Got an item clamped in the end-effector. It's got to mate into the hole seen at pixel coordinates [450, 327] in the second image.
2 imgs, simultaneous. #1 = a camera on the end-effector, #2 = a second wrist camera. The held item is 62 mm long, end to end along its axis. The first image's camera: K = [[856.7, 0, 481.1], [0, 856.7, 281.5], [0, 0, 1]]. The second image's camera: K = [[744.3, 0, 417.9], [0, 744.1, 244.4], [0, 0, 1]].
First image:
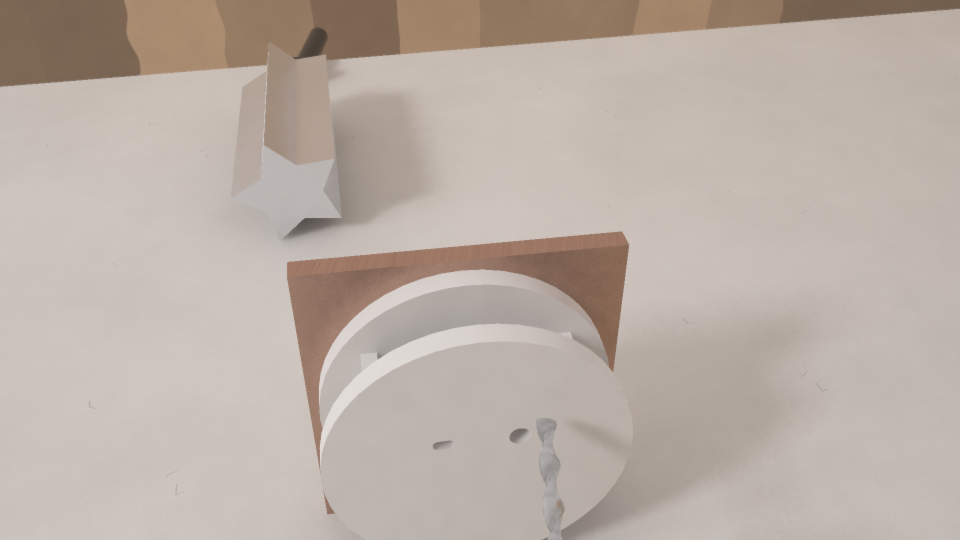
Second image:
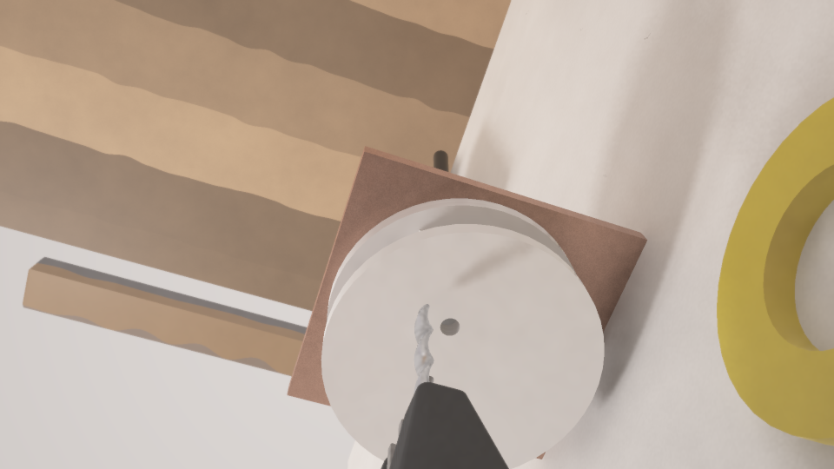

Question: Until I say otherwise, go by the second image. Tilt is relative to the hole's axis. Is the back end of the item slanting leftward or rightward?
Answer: It slants leftward.
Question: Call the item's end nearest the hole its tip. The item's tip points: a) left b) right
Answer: b
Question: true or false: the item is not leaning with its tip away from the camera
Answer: true
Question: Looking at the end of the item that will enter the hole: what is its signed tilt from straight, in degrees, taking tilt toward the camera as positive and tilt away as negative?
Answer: 8.1°
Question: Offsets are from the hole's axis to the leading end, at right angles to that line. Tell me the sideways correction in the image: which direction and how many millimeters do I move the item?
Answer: Right, 5 mm
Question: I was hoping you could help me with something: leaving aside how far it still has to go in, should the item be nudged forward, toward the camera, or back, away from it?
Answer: back
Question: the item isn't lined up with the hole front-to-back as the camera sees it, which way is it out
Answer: forward, toward the camera
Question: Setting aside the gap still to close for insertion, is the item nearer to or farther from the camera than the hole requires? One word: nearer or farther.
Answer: nearer
